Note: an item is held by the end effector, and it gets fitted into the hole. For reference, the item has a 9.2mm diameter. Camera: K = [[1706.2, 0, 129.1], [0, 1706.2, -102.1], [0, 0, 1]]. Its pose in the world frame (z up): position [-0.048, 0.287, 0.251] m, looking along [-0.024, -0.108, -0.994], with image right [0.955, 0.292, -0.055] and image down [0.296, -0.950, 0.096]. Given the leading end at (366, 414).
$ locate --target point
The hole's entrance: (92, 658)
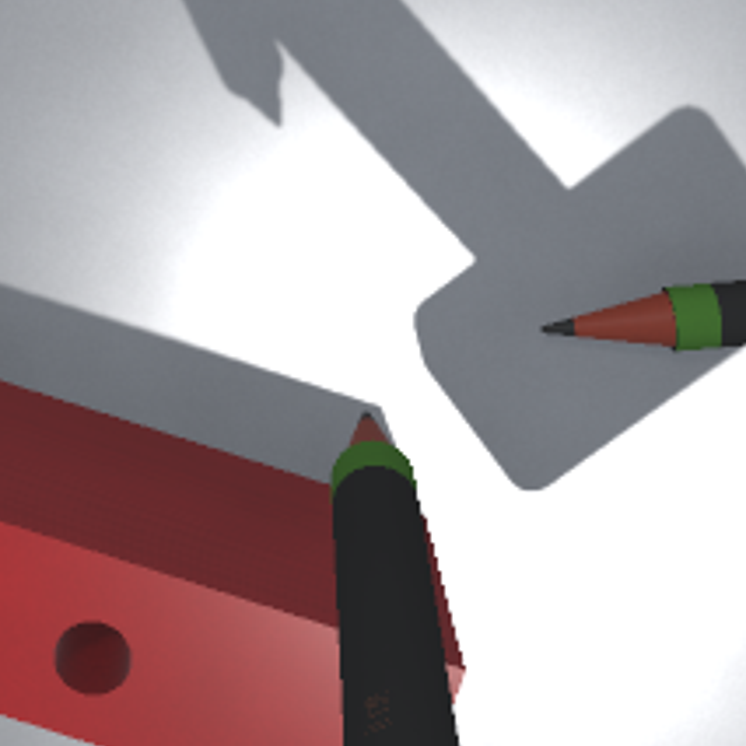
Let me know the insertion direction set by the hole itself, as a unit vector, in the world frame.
[0.00, 0.00, -1.00]

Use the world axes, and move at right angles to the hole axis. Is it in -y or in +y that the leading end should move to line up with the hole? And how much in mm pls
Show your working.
Move right ≈ -33.8 mm, along [0.95, 0.30, 0.00]
Move away from the camera ≈ 36.9 mm, along [0.30, -0.95, 0.00]
y: -33.8 × 0.3 + 36.9 × -0.95 = -45.2 mm
Answer: -y, 45.2 mm

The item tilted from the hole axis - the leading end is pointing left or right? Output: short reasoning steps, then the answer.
Leading end at (366, 414)
50 mm back along its center line: (389, 632)
If it were straight, that would be at (412, 633)
The difference has a component of 22.5 px left
At about 11.13 px/mm, that's 22.5 / 11.13 = 2.0 mm
Its back end leans asin(2.0 / 50) = 2° that way, so its leading end points right
Answer: right

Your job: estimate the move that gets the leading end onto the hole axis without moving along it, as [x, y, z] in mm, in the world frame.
[-21.3, -45.3, 0.0]

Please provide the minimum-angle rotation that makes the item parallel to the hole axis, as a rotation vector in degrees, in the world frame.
[-1, 2, 0]

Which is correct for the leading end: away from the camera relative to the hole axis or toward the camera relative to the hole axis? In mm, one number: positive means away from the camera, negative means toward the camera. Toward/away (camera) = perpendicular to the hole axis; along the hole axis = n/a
-36.9

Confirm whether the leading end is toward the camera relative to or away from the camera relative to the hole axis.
toward

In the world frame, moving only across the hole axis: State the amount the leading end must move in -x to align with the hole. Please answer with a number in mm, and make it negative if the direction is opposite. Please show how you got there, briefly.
Move right ≈ -33.8 mm, along [0.95, 0.30, 0.00]
Move away from the camera ≈ 36.9 mm, along [0.30, -0.95, 0.00]
x: -33.8 × 0.95 + 36.9 × 0.3 = -21.0 mm
Answer: 21.0

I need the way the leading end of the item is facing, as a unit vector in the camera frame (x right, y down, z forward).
[0.10, -0.10, 0.99]

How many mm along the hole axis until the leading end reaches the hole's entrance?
9.5 mm

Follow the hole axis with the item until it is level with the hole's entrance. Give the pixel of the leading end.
(359, 384)
